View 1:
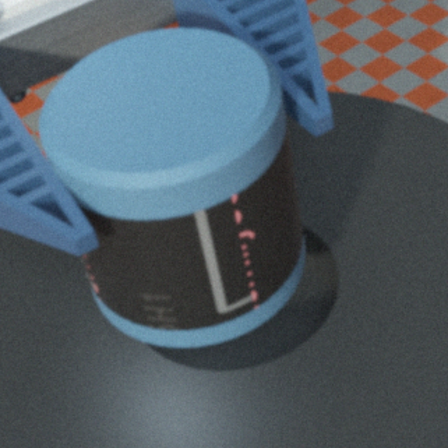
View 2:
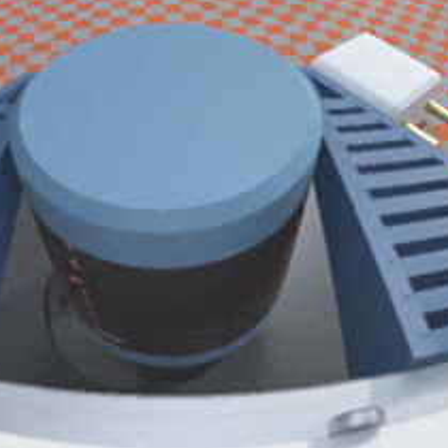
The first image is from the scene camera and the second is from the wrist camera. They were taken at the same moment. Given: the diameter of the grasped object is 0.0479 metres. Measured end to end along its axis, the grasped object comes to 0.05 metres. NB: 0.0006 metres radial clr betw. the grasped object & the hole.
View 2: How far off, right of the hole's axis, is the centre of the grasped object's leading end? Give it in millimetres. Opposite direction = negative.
7.1
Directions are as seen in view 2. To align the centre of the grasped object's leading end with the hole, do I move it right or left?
left
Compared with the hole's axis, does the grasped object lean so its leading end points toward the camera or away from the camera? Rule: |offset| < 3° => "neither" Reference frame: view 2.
neither
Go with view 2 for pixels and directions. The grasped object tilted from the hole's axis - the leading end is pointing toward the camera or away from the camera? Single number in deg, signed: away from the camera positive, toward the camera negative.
-1
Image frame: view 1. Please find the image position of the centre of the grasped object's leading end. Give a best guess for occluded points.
(199, 267)
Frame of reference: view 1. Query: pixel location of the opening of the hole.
(233, 286)
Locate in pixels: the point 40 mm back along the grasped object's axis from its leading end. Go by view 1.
(166, 133)
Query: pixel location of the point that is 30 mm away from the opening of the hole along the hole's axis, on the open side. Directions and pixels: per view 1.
(211, 192)
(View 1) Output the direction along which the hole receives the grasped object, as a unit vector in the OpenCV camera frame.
[0.15, 0.74, 0.65]
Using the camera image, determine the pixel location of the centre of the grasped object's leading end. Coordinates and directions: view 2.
(173, 270)
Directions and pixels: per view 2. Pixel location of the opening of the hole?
(144, 296)
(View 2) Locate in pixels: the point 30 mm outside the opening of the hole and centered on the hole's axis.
(133, 226)
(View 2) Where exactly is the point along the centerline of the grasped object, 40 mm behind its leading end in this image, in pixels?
(166, 142)
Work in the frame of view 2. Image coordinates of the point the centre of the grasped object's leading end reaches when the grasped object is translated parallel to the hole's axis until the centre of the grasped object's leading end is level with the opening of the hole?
(174, 294)
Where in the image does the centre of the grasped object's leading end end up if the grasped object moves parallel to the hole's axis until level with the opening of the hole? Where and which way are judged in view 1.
(208, 302)
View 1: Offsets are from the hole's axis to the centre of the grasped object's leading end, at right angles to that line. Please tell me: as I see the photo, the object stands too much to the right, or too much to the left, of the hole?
Too much to the left
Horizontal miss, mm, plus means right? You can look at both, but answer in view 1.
-6.5 mm
